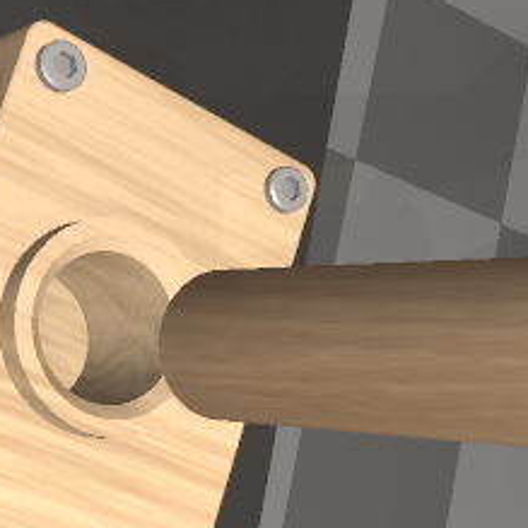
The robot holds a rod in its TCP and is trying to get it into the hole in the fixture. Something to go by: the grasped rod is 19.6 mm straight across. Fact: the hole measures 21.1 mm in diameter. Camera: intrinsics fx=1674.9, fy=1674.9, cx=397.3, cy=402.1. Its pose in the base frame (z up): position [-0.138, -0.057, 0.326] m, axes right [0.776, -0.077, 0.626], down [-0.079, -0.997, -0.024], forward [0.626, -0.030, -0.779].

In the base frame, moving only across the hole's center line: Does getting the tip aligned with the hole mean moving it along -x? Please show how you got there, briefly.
Move toward the bottom of the picture ≈ -3.8 mm, along [0.04, -1.00, 0.00]
Move to the far side ≈ -5.4 mm, along [1.00, 0.04, 0.00]
x: -3.8 × 0.04 + -5.4 × 1.0 = -5.6 mm
=> yes
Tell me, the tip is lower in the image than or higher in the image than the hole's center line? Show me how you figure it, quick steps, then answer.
Tip at (215, 345), hole at (116, 327)
Gap along the axis ≈ 15.7 mm
Pushed straight in, it lands at (154, 350)
Its miss has a component of 27.5 px toward the bottom of the picture
Scale that way ≈ 7.33 px/mm
Offset = 27.5 / 7.33 = 3.8 mm
=> lower
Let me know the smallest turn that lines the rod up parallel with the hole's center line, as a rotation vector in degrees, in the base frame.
[-4, 0, 0]
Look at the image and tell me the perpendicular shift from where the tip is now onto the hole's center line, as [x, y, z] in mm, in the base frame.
[-5.6, 3.5, 0.0]
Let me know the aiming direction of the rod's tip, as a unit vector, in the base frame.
[0.00, 0.06, -1.00]
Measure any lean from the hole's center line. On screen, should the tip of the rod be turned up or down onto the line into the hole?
down
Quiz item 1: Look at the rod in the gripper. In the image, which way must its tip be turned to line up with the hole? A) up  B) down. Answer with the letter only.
B
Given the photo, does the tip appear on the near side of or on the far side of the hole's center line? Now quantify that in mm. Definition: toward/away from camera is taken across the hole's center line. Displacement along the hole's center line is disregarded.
far side, 5.4 mm
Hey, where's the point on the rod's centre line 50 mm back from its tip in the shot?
(468, 350)
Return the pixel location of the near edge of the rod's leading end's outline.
(164, 350)
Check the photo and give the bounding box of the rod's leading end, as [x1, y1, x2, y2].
[164, 285, 264, 404]
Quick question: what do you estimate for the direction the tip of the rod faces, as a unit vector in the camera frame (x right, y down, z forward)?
[-0.63, -0.04, 0.78]
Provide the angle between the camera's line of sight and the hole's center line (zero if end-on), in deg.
29°
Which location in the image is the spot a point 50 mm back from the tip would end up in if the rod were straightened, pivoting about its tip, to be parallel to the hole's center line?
(468, 321)
